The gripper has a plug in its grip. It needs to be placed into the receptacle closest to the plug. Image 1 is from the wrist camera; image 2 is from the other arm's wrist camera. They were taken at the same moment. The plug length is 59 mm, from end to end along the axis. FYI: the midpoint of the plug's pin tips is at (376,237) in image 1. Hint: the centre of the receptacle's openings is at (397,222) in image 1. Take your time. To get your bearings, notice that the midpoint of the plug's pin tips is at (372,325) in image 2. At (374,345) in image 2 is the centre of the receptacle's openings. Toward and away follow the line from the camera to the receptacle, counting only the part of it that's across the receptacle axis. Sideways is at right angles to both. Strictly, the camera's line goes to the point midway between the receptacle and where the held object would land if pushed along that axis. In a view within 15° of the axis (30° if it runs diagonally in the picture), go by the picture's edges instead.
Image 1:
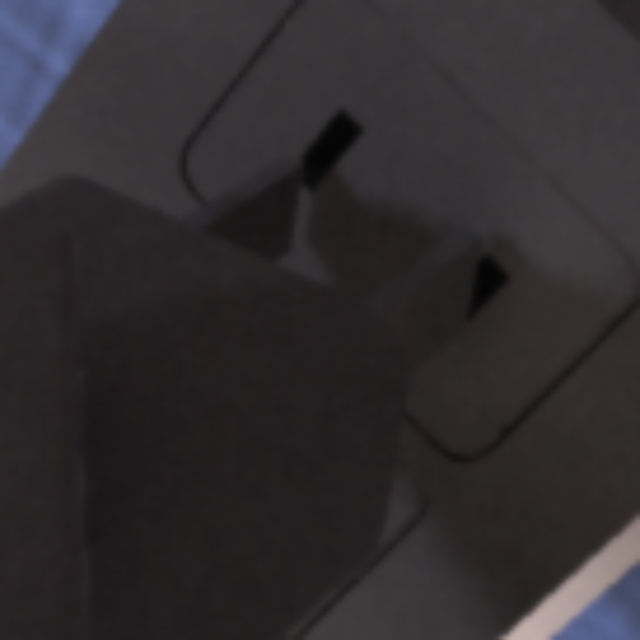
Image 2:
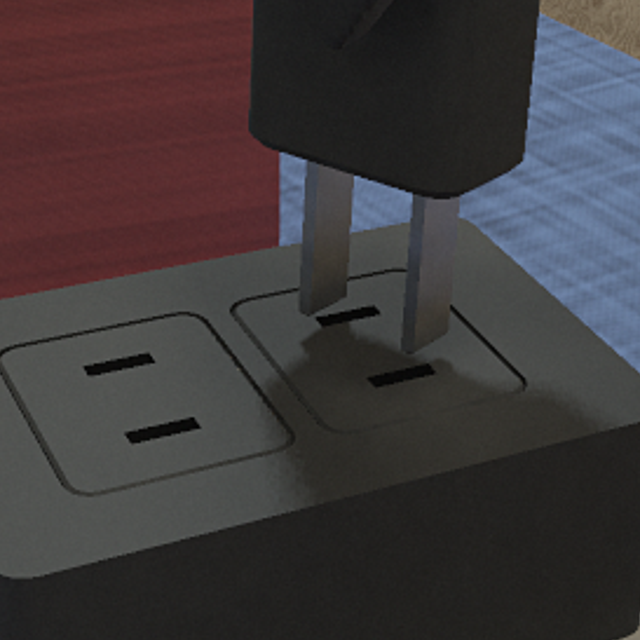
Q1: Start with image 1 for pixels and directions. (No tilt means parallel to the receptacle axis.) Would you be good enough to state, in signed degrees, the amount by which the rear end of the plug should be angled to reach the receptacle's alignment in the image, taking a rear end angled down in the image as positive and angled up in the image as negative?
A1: +4°
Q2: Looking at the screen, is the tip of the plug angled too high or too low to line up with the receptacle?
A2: Too low
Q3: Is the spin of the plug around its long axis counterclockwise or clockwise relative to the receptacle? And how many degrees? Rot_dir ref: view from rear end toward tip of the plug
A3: counterclockwise, 29 deg
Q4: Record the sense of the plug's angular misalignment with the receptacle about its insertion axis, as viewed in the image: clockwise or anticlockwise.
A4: anticlockwise
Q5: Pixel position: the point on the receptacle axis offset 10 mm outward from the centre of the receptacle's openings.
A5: (317,296)
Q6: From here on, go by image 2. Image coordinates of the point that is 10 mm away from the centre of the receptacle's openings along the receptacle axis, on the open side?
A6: (377,258)
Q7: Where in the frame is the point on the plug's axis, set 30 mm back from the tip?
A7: (392,40)
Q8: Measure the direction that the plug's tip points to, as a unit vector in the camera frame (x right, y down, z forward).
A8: [-0.07, 0.92, 0.40]
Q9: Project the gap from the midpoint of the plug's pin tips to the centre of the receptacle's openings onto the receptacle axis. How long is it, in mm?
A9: 2 mm
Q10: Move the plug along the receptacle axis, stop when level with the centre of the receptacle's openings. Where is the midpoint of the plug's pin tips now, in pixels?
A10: (371,344)
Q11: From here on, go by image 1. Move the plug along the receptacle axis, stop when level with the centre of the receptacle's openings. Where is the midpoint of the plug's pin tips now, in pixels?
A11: (393,221)
